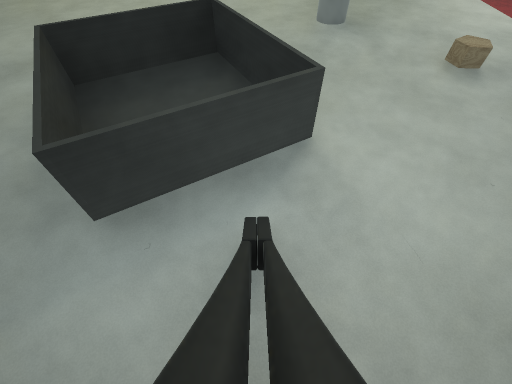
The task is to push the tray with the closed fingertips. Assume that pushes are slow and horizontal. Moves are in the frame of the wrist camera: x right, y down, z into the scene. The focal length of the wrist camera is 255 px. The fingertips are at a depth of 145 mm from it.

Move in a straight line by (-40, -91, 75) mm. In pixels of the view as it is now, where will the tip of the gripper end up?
(210, 111)

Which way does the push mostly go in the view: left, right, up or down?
up

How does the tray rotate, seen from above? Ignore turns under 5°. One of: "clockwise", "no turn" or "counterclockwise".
counterclockwise

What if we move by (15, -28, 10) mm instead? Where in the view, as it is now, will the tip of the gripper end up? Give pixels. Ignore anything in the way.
(281, 181)

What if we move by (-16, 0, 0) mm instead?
(229, 229)
